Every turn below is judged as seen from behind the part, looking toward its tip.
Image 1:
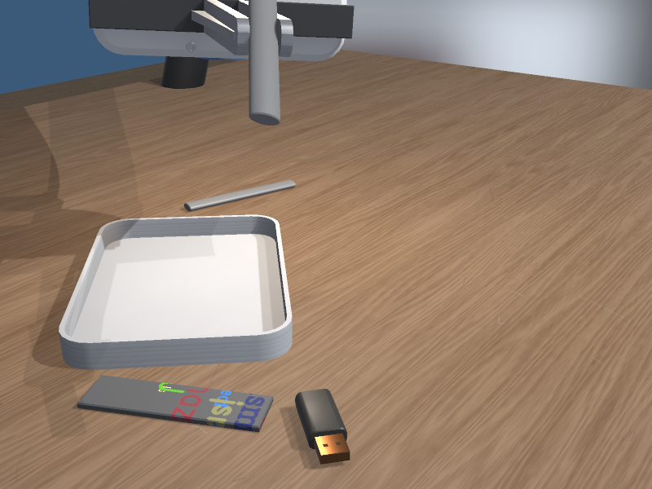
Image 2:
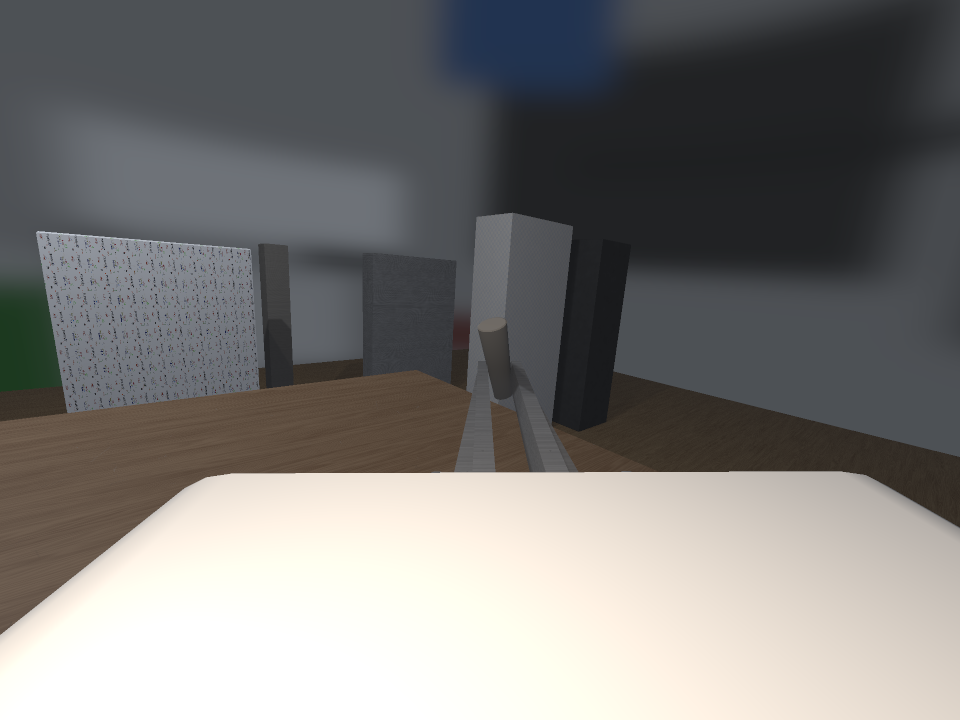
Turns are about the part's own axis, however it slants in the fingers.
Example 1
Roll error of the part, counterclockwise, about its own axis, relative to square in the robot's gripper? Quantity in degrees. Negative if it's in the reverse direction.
12
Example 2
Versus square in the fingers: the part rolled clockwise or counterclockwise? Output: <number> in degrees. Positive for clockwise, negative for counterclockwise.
-12
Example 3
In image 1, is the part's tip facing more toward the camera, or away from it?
toward
